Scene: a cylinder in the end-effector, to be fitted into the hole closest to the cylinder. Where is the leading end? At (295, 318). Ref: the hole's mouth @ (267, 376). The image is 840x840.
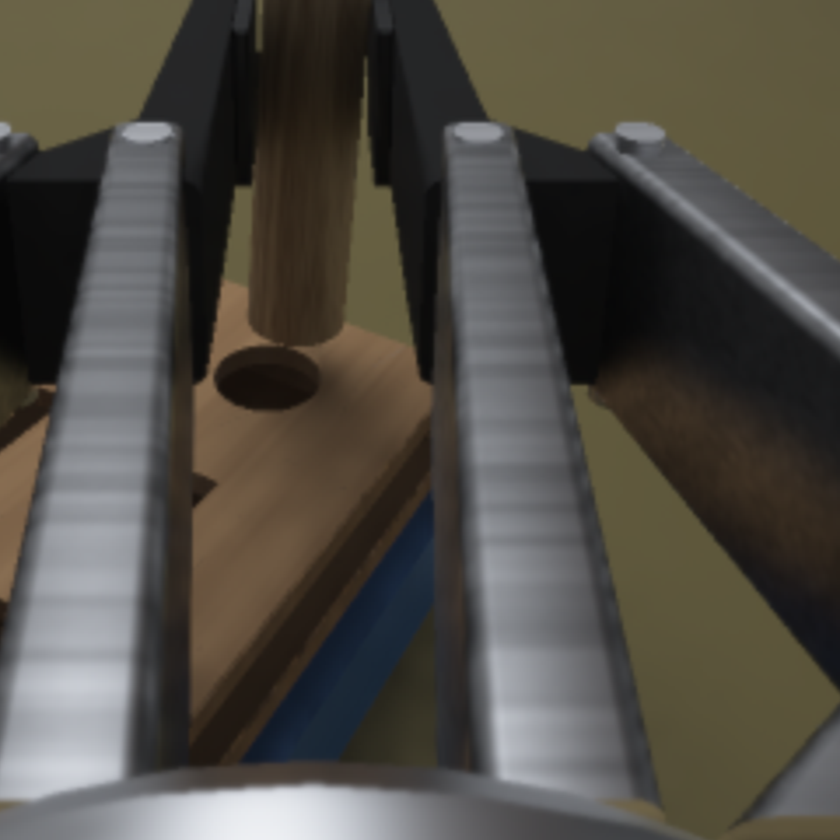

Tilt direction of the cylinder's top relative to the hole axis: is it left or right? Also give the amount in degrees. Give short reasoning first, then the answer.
Leading end at (295, 318)
50 mm back along its center line: (315, 24)
If it were straight, that would be at (304, 23)
The difference has a component of 11.2 px right
At about 6.92 px/mm, that's 11.2 / 6.92 = 1.6 mm
Its top leans asin(1.6 / 50) = 2° that way, so its leading end points left
So: right, 2 degrees
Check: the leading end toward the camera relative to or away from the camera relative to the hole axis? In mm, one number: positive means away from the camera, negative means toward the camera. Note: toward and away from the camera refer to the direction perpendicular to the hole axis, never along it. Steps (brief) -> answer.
Leading end at (295, 318), hole at (267, 376)
Gap along the axis ≈ 10.6 mm
Pushed straight in, it lands at (294, 372)
Its miss has a component of 4.6 px away from the camera
Scale that way ≈ 3.78 px/mm
Offset = 4.6 / 3.78 = 1.2 mm
So: +1.2
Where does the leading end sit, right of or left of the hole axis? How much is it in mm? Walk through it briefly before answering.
Leading end at (295, 318), hole at (267, 376)
Gap along the axis ≈ 10.6 mm
Pushed straight in, it lands at (294, 372)
Its miss has a component of 26.6 px right
Scale that way ≈ 6.11 px/mm
Offset = 26.6 / 6.11 = 4.4 mm
So: right, 4.4 mm
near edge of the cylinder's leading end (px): (295, 346)
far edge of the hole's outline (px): (268, 344)
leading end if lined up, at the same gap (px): (268, 321)
